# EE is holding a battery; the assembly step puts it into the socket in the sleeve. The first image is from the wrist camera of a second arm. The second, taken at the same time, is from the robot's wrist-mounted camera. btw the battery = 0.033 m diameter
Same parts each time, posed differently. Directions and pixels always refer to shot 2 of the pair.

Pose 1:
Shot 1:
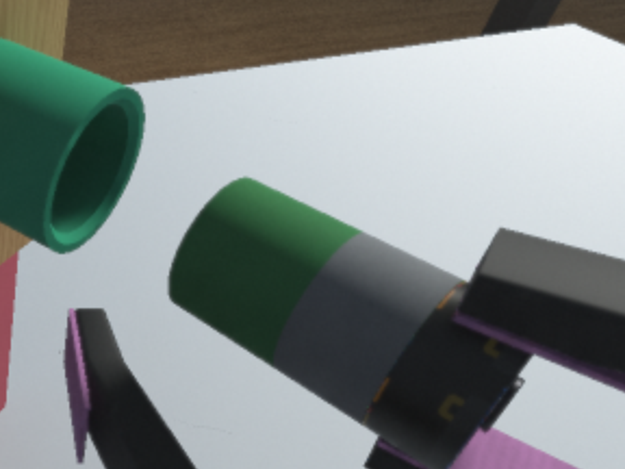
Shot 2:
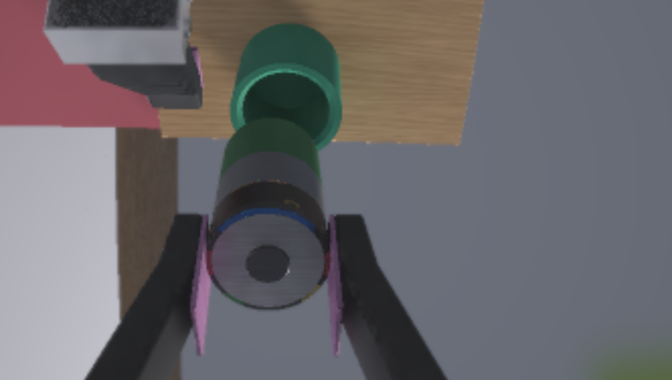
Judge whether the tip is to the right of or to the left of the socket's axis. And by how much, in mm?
3.6 mm left
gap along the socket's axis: 32.5 mm

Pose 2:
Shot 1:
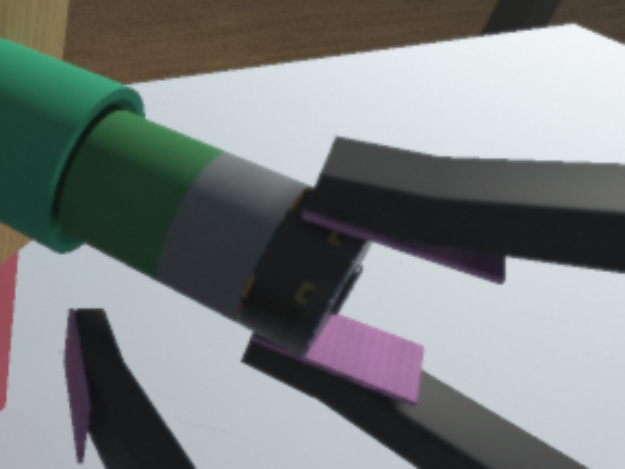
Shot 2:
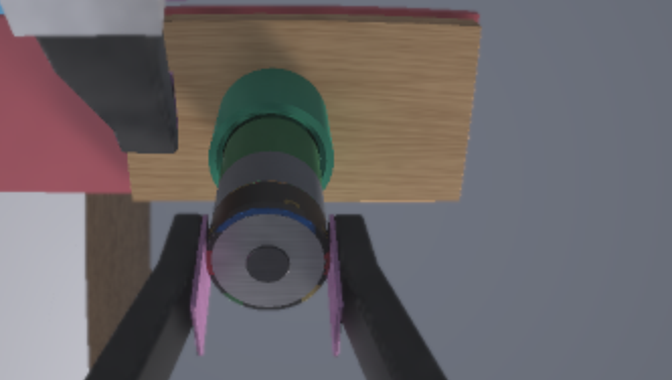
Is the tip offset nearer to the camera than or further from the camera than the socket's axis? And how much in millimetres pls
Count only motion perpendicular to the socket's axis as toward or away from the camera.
0.0 mm
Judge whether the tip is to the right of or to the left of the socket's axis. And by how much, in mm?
0.0 mm
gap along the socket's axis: 0.2 mm

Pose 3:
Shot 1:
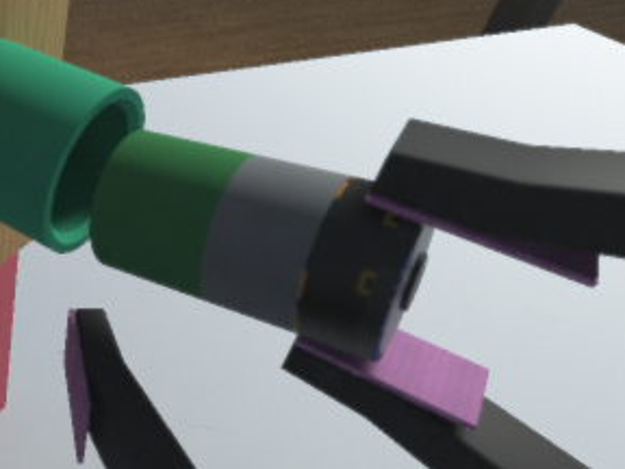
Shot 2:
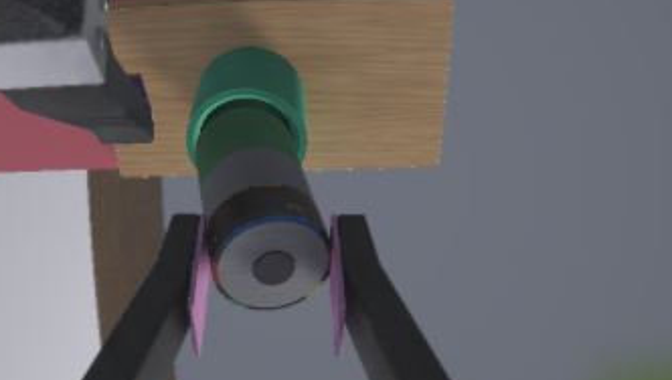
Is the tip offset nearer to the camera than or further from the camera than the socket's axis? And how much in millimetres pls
3.4 mm nearer
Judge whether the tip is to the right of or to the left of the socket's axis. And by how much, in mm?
0.9 mm left
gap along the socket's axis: 10.7 mm
